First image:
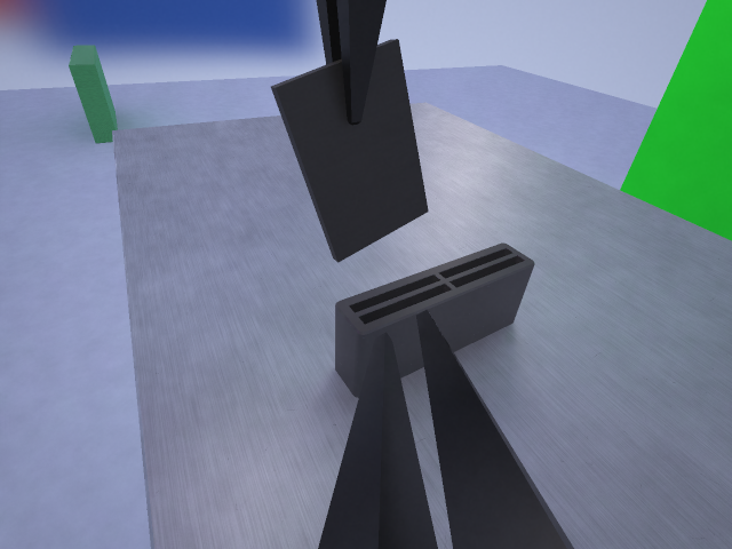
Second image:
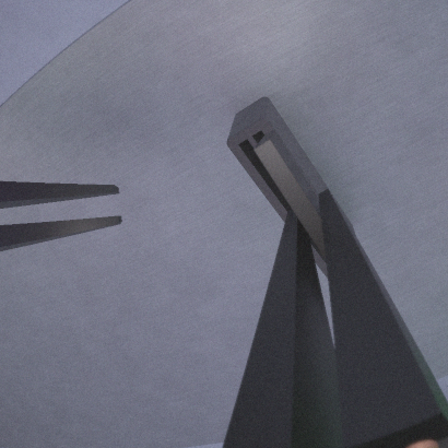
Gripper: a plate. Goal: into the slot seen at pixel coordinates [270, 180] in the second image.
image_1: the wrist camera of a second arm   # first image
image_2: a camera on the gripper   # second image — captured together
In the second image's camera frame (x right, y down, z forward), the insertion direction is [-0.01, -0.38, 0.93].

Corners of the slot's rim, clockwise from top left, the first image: [358, 316], [444, 283], [451, 289], [364, 323]
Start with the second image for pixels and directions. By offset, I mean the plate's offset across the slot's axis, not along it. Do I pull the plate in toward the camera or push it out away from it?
Push it out away from the camera, 17.5 mm.
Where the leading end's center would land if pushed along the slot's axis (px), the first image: [378, 283]
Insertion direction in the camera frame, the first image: [-0.05, 0.80, 0.60]
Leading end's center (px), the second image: [300, 180]
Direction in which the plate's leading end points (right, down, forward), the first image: [0.24, 0.77, 0.59]
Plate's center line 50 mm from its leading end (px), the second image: [306, 198]
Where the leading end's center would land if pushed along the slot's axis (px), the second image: [296, 155]
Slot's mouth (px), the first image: [407, 302]
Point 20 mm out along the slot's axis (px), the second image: [270, 193]
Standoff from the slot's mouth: 38.6 mm
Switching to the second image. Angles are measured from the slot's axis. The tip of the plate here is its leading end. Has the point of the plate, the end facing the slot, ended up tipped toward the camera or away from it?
Away from it
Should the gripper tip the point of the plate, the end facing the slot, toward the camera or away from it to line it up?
Toward the camera
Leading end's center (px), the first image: [382, 234]
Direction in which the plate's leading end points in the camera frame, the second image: [0.01, -0.10, 1.00]
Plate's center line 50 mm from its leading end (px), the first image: [362, 159]
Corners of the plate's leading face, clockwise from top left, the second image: [264, 135], [274, 129], [334, 223], [325, 229]
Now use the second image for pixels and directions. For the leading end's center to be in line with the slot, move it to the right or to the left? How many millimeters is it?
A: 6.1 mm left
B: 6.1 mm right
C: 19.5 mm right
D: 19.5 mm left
D
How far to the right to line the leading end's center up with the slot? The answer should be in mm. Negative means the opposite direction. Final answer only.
-19.5
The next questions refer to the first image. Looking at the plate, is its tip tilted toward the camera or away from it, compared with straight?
away
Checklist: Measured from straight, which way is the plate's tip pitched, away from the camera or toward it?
The tip is pitched 3° away from the camera.
